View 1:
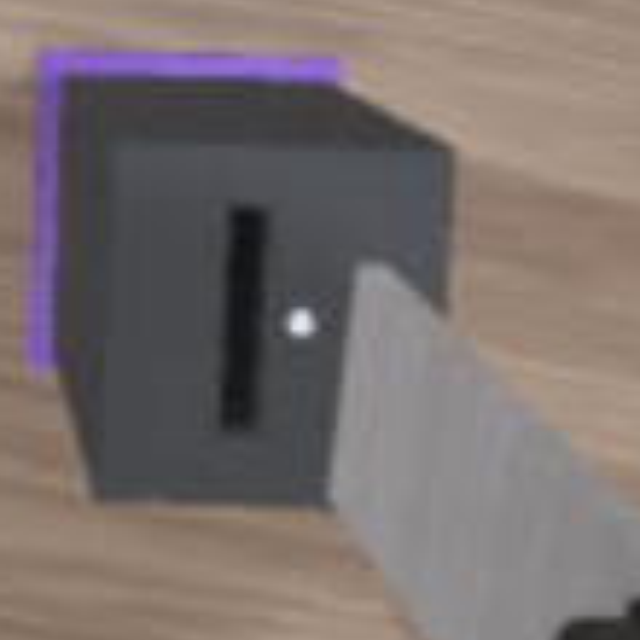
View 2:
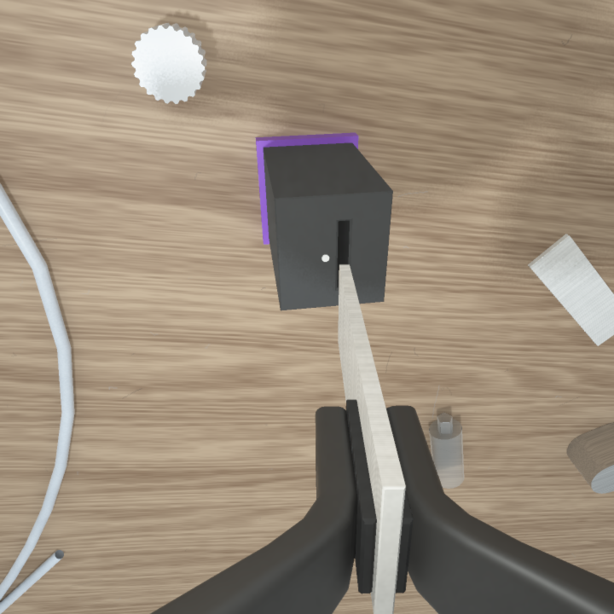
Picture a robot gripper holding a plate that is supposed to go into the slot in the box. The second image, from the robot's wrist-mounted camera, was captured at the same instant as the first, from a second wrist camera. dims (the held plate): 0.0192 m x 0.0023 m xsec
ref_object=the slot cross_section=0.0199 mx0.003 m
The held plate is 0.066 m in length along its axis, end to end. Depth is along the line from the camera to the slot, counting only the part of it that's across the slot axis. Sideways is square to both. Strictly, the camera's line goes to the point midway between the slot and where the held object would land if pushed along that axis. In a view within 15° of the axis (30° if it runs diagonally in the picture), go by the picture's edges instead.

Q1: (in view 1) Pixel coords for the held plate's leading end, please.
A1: (356, 382)
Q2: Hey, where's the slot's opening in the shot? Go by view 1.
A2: (243, 320)
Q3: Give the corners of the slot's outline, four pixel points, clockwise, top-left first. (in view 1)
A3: (231, 208), (267, 209), (255, 430), (221, 429)
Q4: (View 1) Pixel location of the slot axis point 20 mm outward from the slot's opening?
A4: (293, 387)
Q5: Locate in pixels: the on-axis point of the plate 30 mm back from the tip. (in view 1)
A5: (540, 602)
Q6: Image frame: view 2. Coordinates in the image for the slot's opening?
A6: (343, 256)
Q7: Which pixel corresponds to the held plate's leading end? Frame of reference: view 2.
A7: (343, 303)
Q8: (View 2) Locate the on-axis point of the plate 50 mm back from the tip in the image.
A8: (369, 451)
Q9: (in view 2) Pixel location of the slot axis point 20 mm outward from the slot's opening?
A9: (360, 294)
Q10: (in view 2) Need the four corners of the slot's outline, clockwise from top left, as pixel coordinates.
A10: (338, 222), (350, 221), (347, 287), (337, 288)
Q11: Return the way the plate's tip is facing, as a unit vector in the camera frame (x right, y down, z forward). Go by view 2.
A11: [0.00, -0.41, 0.91]
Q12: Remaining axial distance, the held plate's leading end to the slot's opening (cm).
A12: 2.17 cm
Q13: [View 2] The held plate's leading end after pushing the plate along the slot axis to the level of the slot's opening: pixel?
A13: (327, 261)
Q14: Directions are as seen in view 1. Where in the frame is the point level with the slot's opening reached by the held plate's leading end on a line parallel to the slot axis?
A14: (293, 309)
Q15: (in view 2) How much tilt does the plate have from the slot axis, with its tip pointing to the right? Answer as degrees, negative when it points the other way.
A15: 4
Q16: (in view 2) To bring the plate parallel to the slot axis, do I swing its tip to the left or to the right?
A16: left
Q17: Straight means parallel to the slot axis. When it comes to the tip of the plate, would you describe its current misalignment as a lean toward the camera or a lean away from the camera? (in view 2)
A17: Away
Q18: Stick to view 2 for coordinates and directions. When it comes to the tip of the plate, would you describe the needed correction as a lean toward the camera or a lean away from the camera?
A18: Toward
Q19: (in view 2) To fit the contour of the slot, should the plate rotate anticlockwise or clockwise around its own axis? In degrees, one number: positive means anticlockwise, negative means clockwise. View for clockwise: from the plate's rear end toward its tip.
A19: 1
